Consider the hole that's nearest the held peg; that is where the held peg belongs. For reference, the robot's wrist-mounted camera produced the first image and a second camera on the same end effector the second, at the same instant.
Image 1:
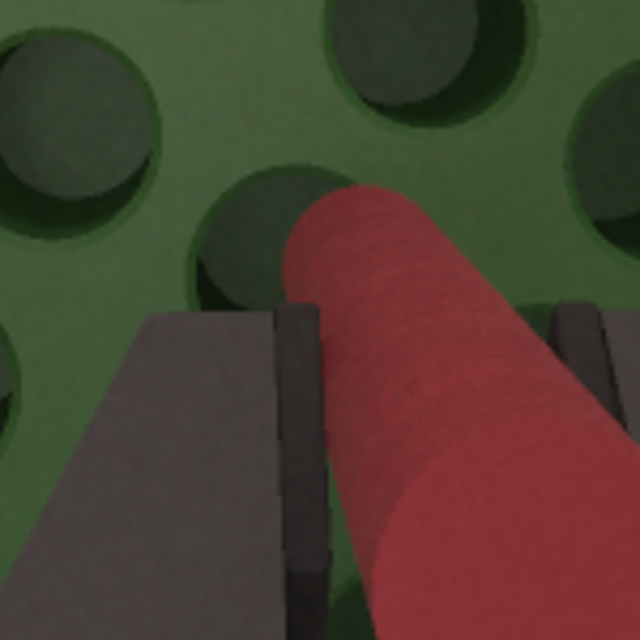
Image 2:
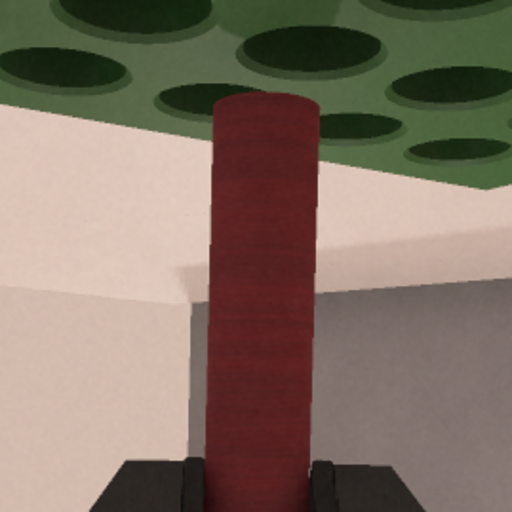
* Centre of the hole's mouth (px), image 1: (296, 278)
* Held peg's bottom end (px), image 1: (364, 269)
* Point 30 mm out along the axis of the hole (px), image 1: (320, 353)
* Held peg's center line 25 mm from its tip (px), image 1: (397, 330)
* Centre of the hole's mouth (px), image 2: (311, 55)
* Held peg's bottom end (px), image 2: (266, 109)
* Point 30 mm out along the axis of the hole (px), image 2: (303, 334)
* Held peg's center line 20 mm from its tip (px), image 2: (261, 292)
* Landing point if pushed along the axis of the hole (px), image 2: (267, 58)
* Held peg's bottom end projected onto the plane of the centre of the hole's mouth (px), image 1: (358, 258)
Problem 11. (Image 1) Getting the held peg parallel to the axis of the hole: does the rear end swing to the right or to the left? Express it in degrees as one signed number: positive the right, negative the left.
0
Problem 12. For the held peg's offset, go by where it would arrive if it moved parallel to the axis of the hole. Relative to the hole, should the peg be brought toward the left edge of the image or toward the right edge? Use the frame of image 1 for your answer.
It should be brought toward the left edge.
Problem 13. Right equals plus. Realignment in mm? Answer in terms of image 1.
-4.6 mm
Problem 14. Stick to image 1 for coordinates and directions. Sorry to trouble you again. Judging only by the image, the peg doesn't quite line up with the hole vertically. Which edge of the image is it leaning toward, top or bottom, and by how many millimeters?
Top, 1.3 mm
